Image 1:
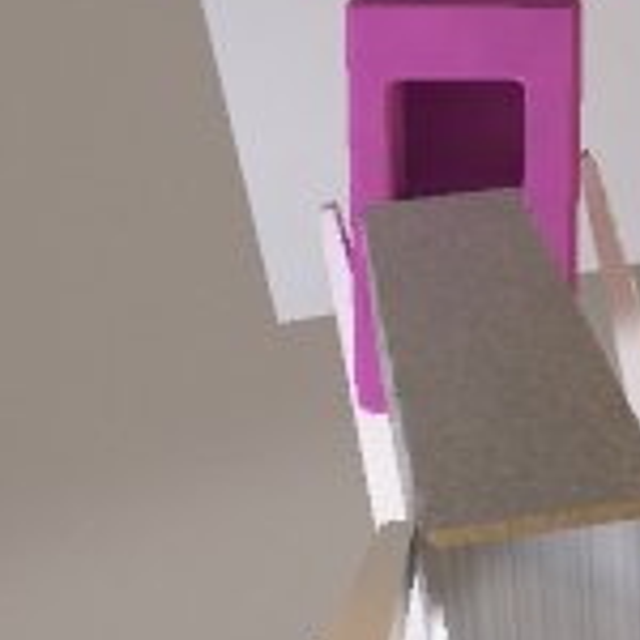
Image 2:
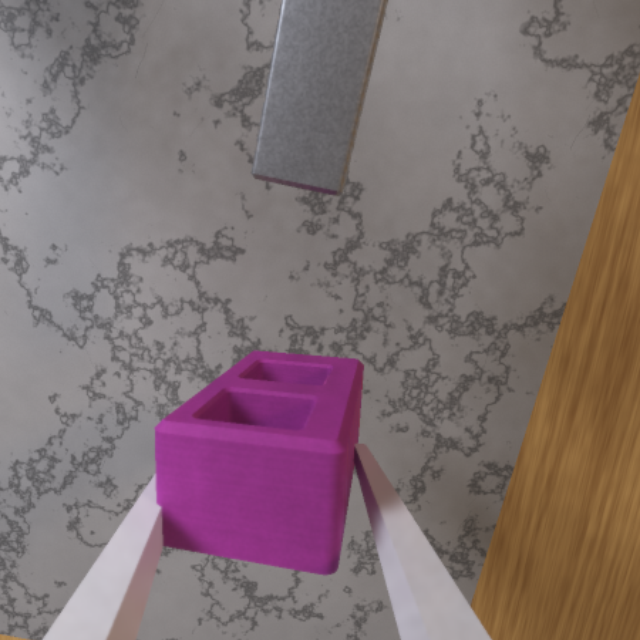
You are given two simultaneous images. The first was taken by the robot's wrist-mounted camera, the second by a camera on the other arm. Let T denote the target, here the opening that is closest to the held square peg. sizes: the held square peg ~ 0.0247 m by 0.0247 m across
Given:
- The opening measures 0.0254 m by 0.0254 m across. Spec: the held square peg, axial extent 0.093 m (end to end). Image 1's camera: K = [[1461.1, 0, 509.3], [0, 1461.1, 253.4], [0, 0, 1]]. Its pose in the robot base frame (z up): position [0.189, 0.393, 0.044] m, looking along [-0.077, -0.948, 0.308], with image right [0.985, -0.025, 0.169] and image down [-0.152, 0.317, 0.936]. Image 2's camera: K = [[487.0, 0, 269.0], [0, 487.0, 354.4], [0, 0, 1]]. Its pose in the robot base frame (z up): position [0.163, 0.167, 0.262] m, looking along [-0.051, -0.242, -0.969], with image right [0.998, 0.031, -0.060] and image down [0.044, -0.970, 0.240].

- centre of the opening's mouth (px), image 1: (457, 146)
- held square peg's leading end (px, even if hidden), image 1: (448, 268)
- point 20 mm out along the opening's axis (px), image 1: (449, 172)
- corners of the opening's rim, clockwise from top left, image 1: (389, 79), (524, 81), (523, 211), (391, 209)
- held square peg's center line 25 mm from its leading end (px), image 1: (469, 335)
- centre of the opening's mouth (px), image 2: (288, 371)
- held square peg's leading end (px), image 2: (299, 188)
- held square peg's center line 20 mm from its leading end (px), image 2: (314, 112)
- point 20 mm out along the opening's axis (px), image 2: (290, 310)
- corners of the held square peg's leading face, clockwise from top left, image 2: (254, 178), (335, 195), (338, 196), (268, 181)
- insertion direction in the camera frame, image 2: [-0.03, 0.97, 0.22]
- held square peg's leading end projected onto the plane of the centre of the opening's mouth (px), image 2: (291, 376)
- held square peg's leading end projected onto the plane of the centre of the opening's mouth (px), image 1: (468, 178)

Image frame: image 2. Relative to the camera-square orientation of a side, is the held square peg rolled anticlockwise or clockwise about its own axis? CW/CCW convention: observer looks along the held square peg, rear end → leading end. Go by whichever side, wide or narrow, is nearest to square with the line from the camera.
clockwise

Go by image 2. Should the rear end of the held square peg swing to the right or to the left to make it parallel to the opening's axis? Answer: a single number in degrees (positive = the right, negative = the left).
-10

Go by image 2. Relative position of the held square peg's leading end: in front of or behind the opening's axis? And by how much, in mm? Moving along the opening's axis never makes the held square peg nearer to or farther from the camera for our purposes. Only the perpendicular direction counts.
7 mm in front

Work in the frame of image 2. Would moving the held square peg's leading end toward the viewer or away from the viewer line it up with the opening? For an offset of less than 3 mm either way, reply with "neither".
away

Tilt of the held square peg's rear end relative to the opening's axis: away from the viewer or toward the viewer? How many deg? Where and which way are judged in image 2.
6° toward

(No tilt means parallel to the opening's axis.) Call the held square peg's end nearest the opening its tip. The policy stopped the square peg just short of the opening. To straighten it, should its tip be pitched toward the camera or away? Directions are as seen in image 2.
Its tip should be pitched toward the camera.

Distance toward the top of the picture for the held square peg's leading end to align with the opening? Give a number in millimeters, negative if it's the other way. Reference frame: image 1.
6
